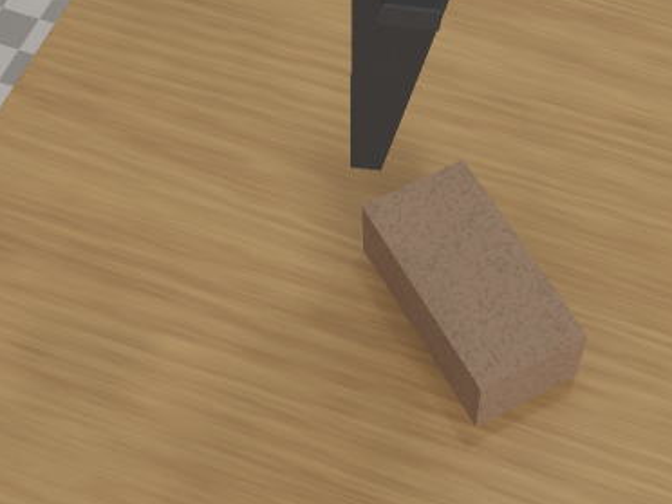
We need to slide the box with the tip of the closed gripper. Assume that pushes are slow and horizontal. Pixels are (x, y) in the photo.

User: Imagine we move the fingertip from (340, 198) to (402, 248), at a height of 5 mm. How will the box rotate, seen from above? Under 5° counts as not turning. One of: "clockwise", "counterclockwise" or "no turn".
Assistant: no turn
